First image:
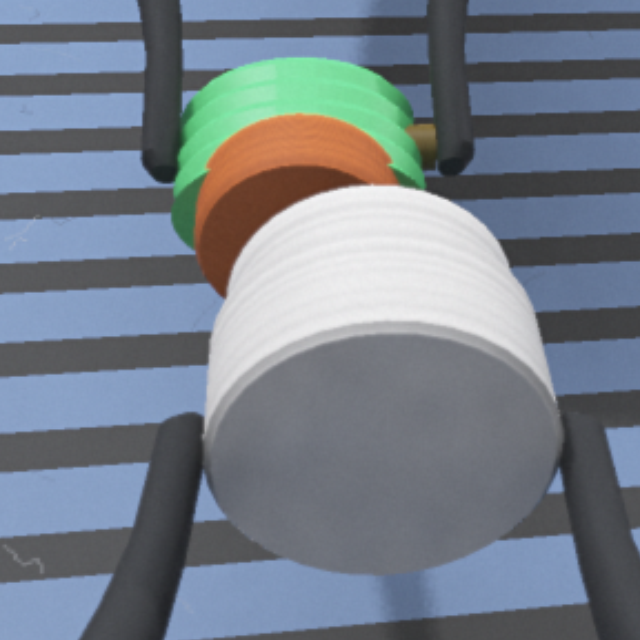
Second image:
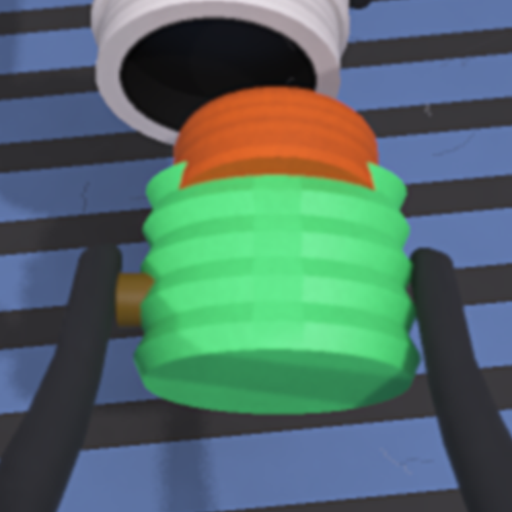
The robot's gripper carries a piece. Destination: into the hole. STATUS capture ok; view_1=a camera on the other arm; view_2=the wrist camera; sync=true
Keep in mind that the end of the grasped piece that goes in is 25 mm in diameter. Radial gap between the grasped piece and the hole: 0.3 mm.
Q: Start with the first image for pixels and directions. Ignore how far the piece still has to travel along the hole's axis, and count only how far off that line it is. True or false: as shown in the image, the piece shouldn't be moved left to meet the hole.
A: True
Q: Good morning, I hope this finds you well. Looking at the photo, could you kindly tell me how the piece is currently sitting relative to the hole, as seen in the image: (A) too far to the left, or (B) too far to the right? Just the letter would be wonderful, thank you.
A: A
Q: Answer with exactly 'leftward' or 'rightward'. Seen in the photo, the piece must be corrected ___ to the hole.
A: rightward
